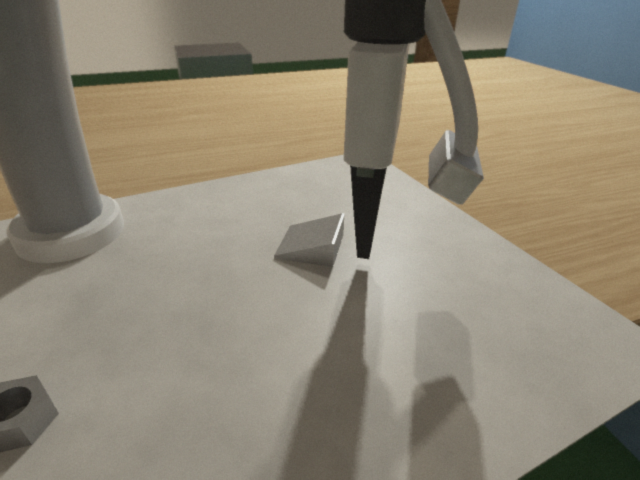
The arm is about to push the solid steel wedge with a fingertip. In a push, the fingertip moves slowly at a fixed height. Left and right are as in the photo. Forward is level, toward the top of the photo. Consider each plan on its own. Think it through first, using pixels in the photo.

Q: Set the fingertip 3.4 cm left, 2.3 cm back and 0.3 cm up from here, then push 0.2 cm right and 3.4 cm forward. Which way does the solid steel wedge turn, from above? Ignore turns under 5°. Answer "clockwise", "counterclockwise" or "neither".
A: Center of mass: (317, 239)
Path: (323, 268) to (324, 243)
Looking along the push, its line passes 0.7 cm right of the center of mass.
Pushing on the right turns it counterclockwise.
Answer: counterclockwise

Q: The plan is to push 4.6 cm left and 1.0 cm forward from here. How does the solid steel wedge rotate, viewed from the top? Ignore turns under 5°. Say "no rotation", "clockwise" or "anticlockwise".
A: Center of mass: (317, 239)
Path: (364, 254) to (308, 246)
Looking along the push, its line passes 1.6 cm left of the center of mass.
Pushing on the left turns it clockwise.
Answer: clockwise

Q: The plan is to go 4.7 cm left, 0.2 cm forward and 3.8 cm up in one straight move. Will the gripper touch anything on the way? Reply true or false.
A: Path of the gripper's tip: (364, 254) to (307, 212)
Height above the table: 1.2 cm to 5.0 cm
Nothing is in the way.
Answer: false

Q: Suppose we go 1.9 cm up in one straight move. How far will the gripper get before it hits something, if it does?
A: Path of the gripper's tip: (364, 254) to (365, 235)
Height above the table: 1.2 cm to 3.0 cm
Nothing is in the way.
Answer: All the way

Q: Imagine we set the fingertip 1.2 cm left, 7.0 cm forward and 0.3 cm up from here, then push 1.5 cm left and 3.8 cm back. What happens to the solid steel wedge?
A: Center of mass: (317, 239)
Path: (345, 207) to (330, 228)
Looking along the push, its line passes 0.7 cm left of the center of mass.
Pushing on the left turns it clockwise.
Answer: It slides, and turns clockwise by about 15° (seen from above).
